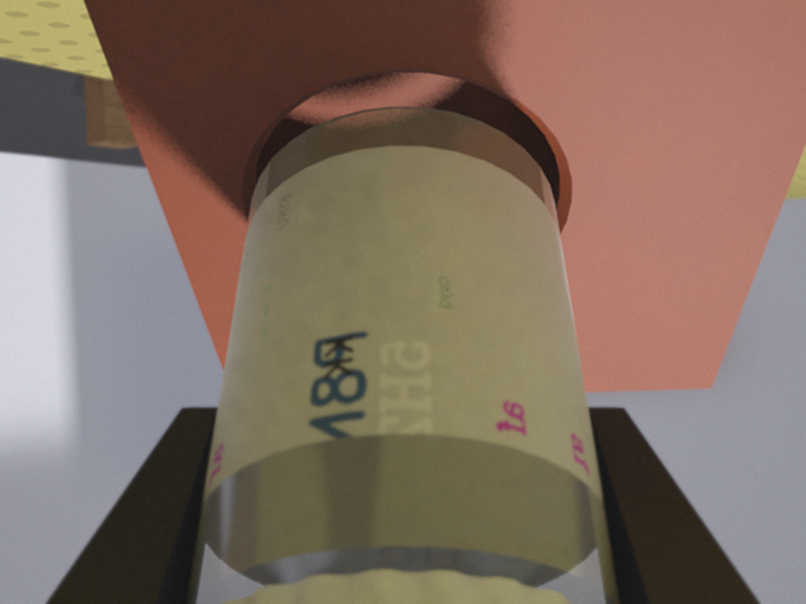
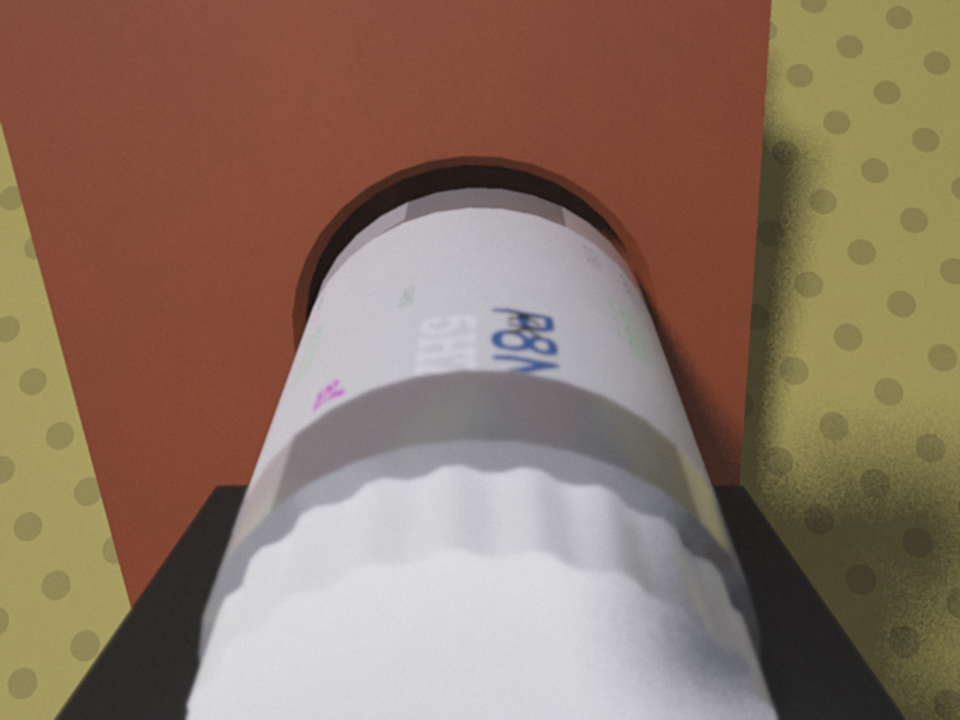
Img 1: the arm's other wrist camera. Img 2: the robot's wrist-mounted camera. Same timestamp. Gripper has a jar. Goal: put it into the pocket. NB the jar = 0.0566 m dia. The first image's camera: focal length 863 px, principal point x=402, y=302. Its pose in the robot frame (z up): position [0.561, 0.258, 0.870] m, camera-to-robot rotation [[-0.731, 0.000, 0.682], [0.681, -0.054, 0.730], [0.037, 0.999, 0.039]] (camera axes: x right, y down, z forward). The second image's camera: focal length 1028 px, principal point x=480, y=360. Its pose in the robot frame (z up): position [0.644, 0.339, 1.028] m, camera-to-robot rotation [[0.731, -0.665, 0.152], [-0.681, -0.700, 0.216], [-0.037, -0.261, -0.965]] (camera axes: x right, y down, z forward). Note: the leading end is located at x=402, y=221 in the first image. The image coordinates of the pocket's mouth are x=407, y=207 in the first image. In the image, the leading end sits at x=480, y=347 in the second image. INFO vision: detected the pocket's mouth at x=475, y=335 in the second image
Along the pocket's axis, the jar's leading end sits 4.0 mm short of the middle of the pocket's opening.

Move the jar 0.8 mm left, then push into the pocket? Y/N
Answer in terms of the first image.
No. That move goes the wrong way. Move the jar 0.8 mm right. Then guide it straight in.

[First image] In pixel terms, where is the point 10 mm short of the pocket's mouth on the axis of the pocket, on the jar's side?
x=407, y=245

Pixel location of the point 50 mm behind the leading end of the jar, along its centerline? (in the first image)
x=402, y=455

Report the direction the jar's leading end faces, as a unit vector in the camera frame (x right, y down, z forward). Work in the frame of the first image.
[0.00, -0.77, 0.64]

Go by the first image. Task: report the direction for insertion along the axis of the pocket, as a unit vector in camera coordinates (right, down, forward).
[0.00, -0.77, 0.64]

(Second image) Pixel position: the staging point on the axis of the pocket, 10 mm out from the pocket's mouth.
x=475, y=361

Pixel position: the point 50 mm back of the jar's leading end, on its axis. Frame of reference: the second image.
x=480, y=522

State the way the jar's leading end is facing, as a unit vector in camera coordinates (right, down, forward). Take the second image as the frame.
[0.00, -0.45, 0.89]

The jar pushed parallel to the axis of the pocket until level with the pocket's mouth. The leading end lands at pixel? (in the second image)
x=480, y=336

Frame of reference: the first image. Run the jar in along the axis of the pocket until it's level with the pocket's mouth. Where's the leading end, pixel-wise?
x=402, y=206
